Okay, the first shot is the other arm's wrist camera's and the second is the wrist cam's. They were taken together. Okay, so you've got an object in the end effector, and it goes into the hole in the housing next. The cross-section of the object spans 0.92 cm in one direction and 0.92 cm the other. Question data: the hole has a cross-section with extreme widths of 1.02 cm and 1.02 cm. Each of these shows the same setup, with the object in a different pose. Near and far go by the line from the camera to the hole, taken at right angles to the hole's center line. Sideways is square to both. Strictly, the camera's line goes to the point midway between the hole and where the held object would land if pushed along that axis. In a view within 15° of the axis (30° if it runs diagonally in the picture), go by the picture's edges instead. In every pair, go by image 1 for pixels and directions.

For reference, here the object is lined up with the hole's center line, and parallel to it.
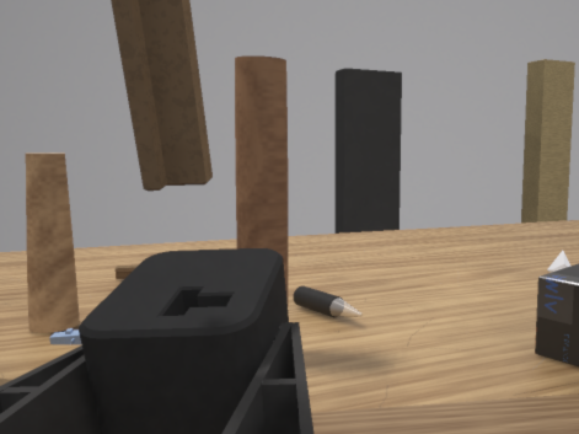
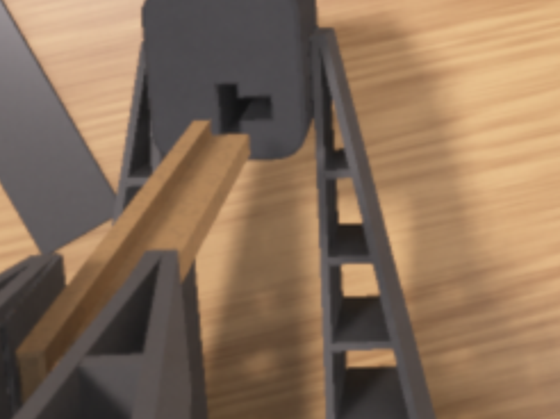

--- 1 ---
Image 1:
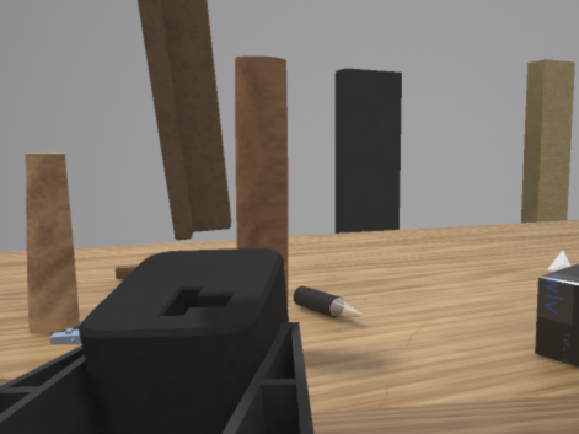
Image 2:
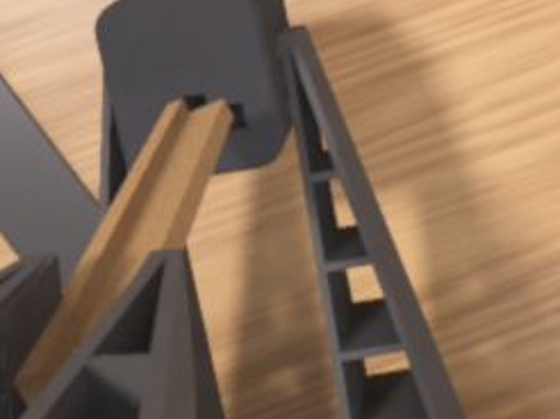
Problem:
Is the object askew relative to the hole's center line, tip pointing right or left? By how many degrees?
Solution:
0°
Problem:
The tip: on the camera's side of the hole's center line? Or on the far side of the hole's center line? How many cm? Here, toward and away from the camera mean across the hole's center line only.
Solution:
0.35 cm to the far side
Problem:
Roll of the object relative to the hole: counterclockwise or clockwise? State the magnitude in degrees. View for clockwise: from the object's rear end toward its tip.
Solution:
13° counterclockwise
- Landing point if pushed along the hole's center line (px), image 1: (213, 289)

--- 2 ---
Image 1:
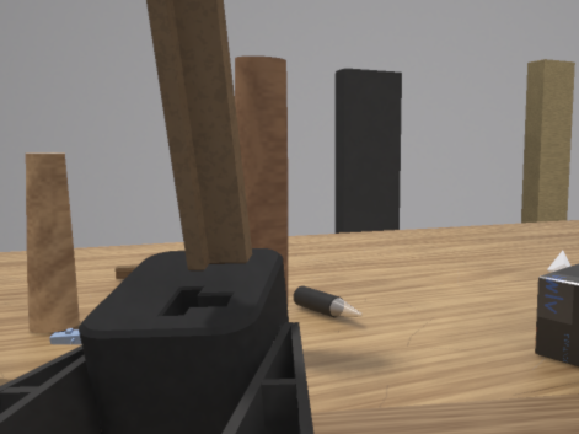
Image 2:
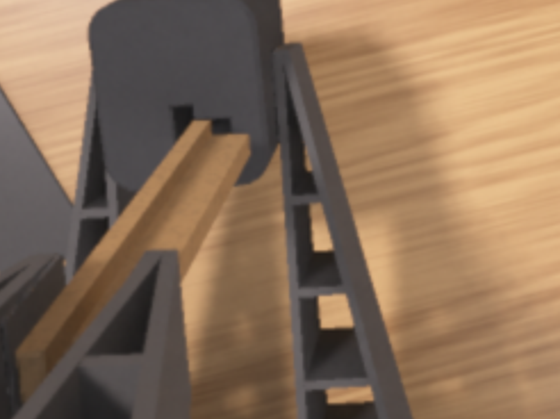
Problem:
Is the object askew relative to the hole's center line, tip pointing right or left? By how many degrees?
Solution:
0°
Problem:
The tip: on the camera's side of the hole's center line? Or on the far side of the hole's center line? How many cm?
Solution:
0.19 cm to the camera's side
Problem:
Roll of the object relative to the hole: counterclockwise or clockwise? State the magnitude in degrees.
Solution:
2° clockwise
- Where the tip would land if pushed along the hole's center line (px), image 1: (228, 299)

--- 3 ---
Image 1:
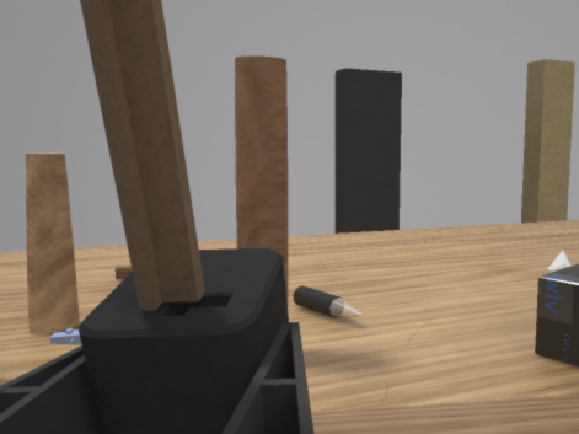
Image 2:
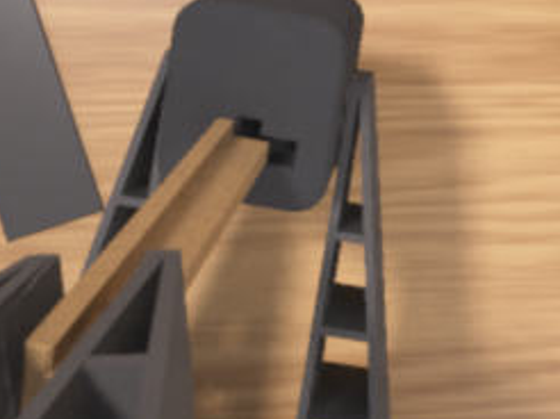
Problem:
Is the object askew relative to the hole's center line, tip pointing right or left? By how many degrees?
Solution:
0°
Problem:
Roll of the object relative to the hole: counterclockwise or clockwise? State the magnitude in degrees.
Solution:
1° clockwise
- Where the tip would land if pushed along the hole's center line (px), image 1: (176, 300)

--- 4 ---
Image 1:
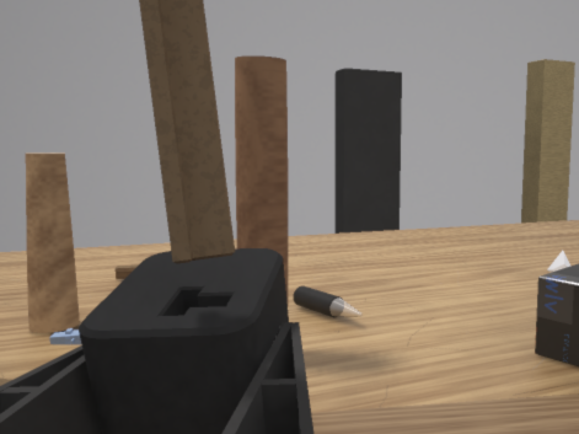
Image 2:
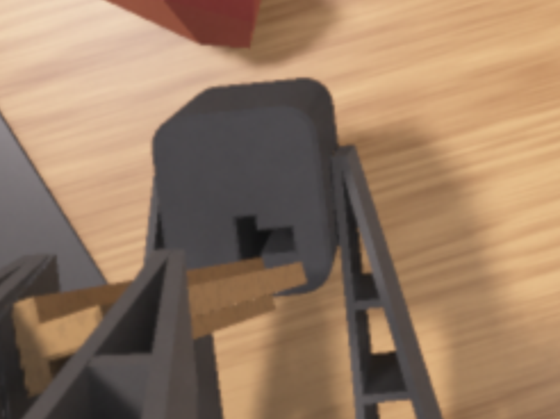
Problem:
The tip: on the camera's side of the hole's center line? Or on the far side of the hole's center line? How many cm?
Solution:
0.48 cm to the camera's side
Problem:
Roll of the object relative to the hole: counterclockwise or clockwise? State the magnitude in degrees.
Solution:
13° counterclockwise
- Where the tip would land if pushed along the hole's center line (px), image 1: (213, 309)

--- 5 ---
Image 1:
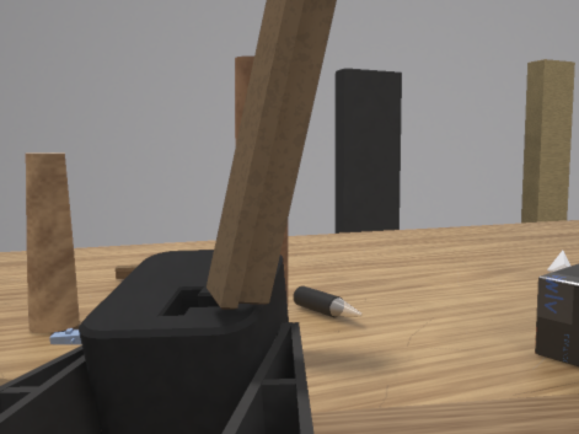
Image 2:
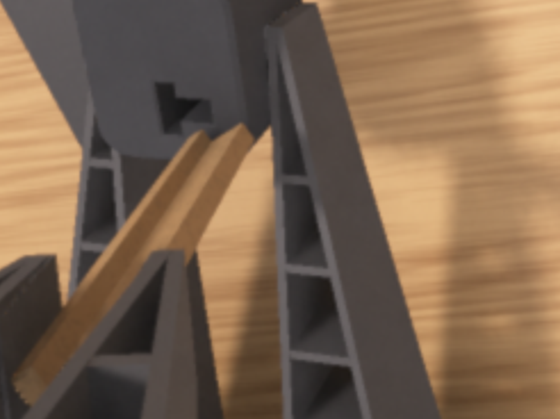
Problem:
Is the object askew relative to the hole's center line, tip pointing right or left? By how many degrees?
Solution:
18° left
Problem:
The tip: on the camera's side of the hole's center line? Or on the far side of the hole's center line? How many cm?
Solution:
0.73 cm to the camera's side
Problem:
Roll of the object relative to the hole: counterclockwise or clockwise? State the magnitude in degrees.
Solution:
30° counterclockwise
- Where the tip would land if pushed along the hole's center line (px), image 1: (240, 311)
